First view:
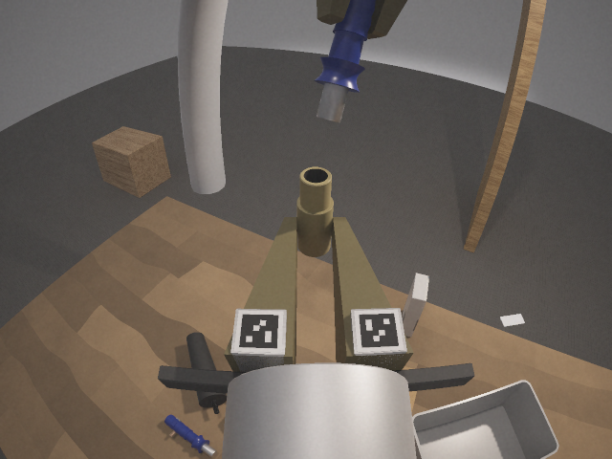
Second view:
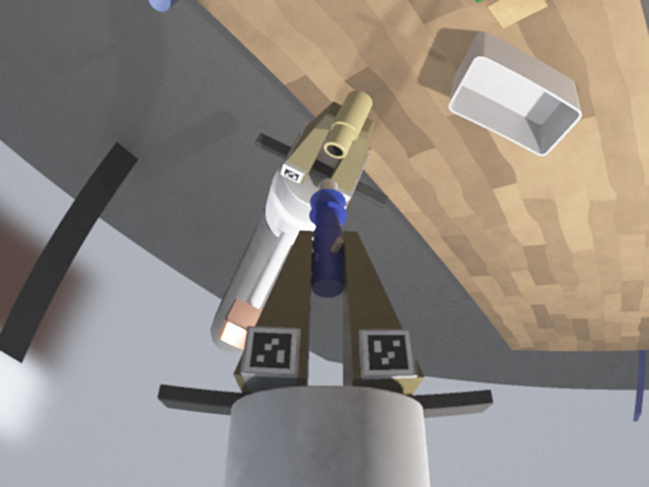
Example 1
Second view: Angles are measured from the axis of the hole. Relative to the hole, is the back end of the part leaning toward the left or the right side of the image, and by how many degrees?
Toward the right side, 15 degrees
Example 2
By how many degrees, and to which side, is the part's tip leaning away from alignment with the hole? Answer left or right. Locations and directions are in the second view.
15 degrees, left
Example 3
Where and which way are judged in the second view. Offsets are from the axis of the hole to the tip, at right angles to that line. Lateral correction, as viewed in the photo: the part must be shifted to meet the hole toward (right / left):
Left
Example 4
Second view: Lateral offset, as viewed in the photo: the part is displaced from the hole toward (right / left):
Right
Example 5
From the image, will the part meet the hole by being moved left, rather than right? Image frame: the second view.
Yes
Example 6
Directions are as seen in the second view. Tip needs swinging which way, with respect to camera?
Toward the camera.
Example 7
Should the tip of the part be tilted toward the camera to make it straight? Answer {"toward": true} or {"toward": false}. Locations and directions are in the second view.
{"toward": true}
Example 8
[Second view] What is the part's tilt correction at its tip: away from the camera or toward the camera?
The tip needs 26° toward the camera.
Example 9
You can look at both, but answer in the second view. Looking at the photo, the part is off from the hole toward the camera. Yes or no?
Yes
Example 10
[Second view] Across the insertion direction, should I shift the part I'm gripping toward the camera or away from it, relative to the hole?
I should shift it away from the camera.
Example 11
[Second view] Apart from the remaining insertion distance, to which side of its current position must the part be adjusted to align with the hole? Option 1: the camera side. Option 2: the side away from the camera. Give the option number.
2
